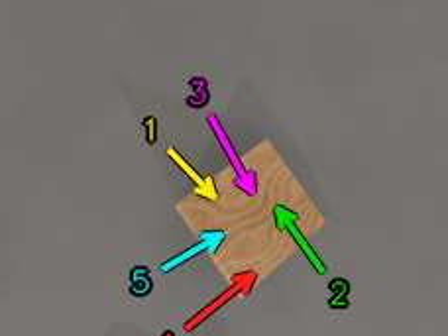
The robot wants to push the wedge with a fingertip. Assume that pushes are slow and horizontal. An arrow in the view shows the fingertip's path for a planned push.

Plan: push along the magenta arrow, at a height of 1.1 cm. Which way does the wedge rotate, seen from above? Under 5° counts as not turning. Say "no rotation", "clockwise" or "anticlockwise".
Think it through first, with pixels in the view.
The push goes from (211, 117) to (251, 190).
In the view, it goes mostly down.
The center of mass is at (240, 222).
The push's line passes right of the center of mass.
Pushing down, right of the center of mass, turns it clockwise.
Answer: clockwise
